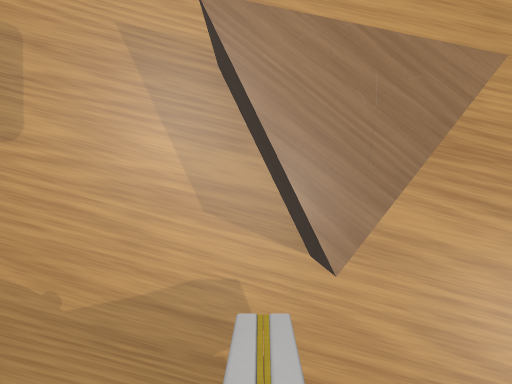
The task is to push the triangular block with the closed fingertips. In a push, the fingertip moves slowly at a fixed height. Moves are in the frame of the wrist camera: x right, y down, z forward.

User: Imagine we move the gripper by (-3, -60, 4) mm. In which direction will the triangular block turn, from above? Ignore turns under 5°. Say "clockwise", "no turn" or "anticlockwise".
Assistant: clockwise

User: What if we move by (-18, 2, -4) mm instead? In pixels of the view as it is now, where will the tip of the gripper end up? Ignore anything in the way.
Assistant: (194, 352)
